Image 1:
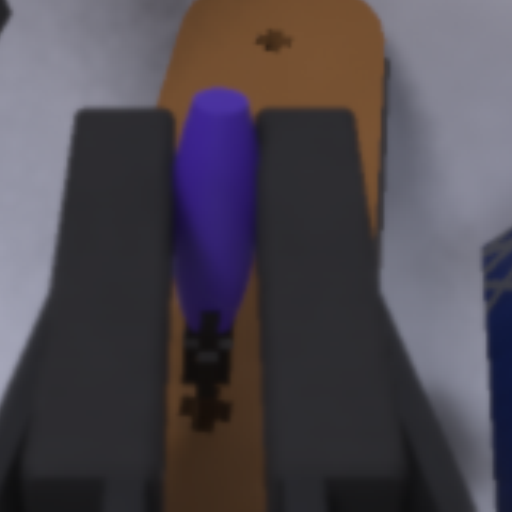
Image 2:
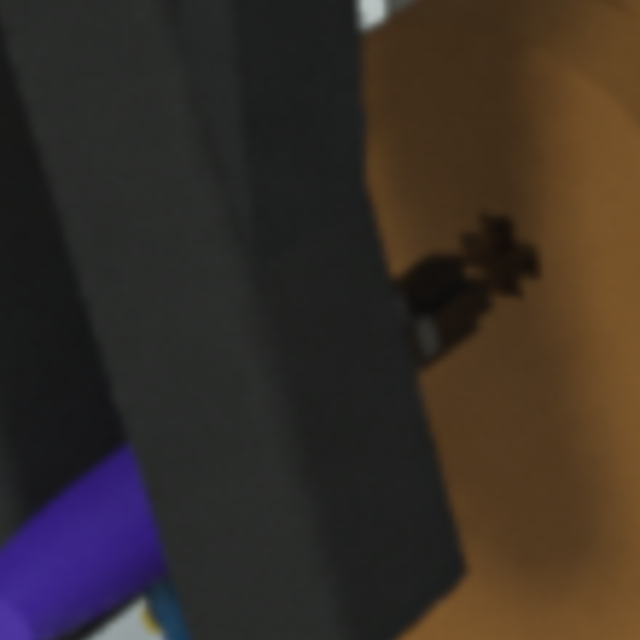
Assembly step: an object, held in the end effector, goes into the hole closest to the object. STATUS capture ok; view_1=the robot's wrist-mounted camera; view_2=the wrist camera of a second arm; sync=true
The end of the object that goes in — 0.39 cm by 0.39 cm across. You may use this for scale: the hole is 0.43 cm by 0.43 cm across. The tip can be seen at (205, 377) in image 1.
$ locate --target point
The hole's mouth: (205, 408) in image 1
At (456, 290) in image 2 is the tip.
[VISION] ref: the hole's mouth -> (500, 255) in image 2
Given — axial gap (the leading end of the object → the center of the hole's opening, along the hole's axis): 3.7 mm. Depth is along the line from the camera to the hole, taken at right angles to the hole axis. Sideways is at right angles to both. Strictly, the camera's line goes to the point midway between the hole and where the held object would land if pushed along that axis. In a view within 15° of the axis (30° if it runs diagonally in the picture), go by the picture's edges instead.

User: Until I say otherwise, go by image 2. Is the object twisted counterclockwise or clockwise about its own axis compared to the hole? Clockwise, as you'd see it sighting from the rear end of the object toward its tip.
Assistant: Counterclockwise
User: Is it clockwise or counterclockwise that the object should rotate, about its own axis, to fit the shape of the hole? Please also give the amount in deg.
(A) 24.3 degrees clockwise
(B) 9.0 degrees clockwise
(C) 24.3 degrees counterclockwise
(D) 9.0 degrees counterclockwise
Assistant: B
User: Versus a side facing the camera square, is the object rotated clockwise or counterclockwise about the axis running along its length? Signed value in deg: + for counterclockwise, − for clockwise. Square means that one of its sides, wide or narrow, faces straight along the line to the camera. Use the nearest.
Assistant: -29.4
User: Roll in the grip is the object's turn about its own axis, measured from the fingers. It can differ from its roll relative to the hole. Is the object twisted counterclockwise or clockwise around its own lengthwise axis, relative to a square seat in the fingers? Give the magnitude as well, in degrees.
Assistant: 0.0 degrees
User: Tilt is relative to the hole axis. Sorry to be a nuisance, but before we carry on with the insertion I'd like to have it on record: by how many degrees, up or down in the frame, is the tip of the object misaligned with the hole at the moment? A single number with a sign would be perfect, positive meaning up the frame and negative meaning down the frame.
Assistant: -2.1°
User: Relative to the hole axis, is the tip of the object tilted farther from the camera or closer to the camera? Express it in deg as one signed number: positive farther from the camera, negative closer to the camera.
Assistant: -0.9
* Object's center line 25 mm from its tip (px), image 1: (218, 137)
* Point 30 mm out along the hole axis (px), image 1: (207, 116)
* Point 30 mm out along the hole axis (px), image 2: (53, 611)
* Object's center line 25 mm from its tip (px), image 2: (57, 576)
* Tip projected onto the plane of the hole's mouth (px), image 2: (500, 255)
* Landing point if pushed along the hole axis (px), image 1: (205, 408)
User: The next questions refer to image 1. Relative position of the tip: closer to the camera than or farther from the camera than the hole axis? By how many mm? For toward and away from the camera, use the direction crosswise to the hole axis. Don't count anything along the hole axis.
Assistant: 0.0 mm
